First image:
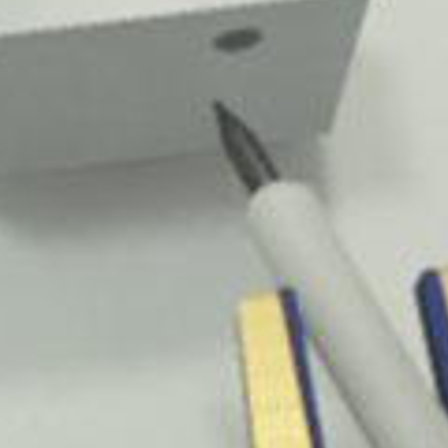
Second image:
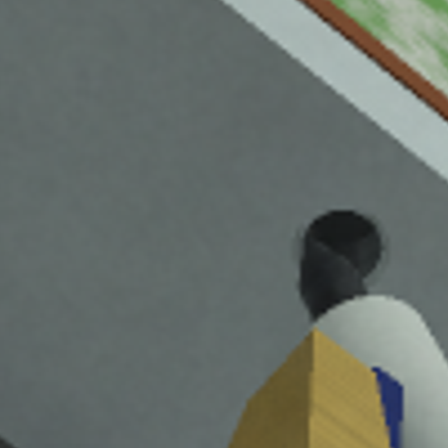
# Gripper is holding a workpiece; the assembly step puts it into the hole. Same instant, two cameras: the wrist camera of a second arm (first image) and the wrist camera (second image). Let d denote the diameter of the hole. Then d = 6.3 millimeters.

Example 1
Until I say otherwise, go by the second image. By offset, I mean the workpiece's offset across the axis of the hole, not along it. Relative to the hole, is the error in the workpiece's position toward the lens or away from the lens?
Toward the lens
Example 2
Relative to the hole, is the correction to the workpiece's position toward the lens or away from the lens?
Away from the lens
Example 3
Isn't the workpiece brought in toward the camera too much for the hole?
Yes
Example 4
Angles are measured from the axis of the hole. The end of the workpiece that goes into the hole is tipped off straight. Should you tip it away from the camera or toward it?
away
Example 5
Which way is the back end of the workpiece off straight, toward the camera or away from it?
Away from the camera, by 5°.
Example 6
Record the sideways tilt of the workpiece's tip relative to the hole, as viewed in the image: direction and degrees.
Left, 18°
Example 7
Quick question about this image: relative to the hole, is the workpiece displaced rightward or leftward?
It's displaced leftward.
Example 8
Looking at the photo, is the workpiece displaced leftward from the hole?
Yes
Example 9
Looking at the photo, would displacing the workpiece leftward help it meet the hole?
No
